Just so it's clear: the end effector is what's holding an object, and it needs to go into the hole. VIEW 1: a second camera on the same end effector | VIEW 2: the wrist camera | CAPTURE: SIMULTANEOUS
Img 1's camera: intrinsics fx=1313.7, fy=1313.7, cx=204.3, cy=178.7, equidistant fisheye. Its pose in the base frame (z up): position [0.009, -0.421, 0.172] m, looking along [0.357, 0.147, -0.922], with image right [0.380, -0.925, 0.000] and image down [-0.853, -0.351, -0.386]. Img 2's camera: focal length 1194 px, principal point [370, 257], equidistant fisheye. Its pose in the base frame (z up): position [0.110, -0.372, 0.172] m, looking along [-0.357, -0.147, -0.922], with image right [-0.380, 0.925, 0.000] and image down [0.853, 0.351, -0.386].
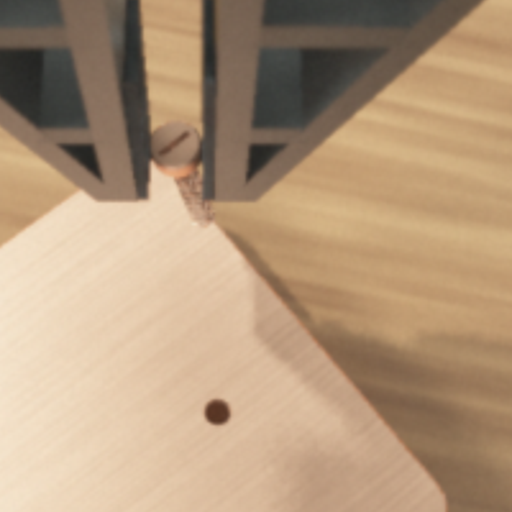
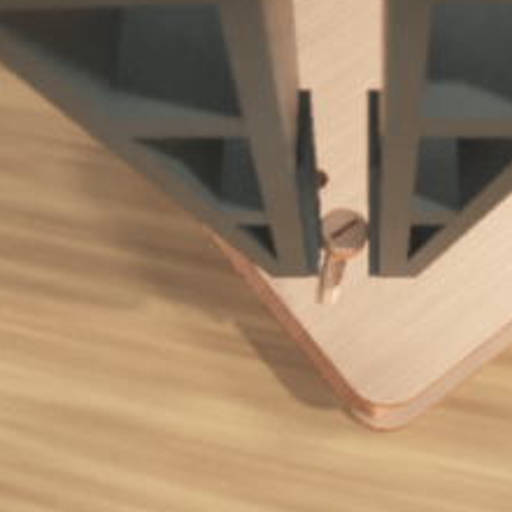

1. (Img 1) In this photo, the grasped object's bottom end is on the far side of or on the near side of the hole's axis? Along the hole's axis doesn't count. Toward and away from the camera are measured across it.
far side
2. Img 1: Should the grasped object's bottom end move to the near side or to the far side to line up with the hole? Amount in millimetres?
near side, 22 mm
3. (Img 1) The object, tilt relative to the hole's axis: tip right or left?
right
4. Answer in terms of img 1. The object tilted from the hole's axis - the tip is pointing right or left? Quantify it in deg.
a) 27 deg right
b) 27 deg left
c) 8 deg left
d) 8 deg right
d
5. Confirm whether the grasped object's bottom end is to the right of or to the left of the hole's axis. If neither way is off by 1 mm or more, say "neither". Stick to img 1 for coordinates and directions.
left
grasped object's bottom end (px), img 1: [203, 217]
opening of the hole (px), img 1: [217, 412]
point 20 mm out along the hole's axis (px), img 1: [219, 371]
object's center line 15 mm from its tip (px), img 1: [184, 168]
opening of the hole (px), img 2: [317, 179]
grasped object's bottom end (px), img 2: [324, 296]
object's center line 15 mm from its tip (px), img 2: [337, 251]
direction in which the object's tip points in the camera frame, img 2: [-0.14, 0.38, 0.91]
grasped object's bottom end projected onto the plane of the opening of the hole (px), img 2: [327, 320]
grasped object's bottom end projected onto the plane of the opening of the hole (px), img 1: [203, 243]
